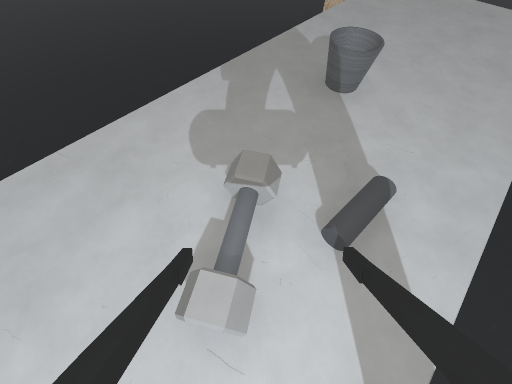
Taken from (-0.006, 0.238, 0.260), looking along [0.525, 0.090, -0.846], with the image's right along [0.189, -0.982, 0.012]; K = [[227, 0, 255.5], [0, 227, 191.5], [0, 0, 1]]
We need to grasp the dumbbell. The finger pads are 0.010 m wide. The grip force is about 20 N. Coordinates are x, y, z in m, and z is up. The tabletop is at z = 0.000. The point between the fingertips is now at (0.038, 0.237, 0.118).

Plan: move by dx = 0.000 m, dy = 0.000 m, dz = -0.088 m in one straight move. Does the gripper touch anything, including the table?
Yes
